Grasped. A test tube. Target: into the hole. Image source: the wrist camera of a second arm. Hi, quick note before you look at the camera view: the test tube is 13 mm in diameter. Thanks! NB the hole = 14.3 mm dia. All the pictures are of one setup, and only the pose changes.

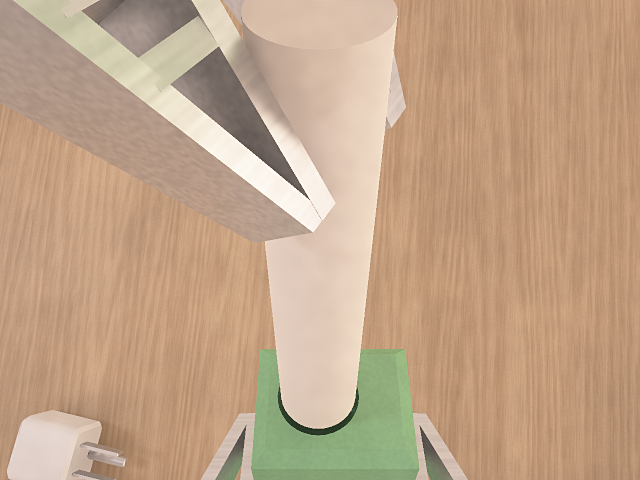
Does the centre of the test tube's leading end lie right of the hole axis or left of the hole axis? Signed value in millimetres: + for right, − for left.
0
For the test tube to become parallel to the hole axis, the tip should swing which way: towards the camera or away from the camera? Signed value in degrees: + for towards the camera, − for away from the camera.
0
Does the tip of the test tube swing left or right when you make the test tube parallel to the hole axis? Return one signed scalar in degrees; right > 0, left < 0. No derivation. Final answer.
0
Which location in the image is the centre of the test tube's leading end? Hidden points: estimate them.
(318, 395)
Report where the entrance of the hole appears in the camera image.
(318, 395)
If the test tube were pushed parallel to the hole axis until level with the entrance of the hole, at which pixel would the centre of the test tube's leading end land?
(318, 395)
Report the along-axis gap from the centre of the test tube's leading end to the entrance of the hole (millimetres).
0 mm

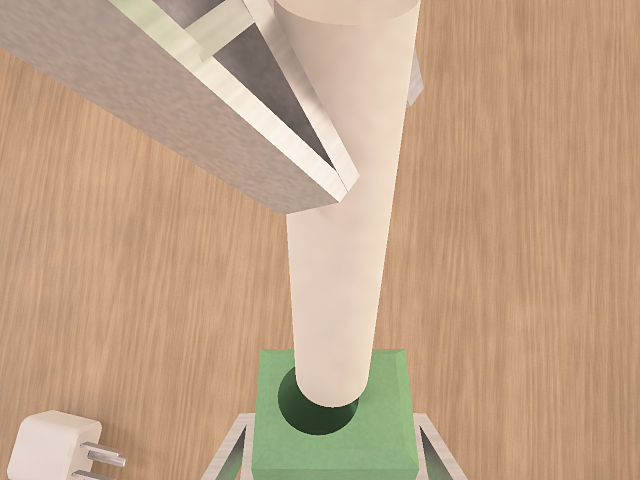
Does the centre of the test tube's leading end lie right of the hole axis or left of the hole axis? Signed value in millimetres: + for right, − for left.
2
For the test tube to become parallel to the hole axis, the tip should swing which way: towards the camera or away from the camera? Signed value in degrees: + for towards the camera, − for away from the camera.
0
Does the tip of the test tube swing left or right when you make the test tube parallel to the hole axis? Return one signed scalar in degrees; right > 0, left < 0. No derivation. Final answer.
0
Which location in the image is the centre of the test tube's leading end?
(331, 375)
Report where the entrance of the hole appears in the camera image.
(318, 395)
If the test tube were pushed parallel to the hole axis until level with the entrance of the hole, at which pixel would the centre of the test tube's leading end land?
(331, 376)
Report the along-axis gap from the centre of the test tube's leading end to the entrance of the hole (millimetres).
0 mm
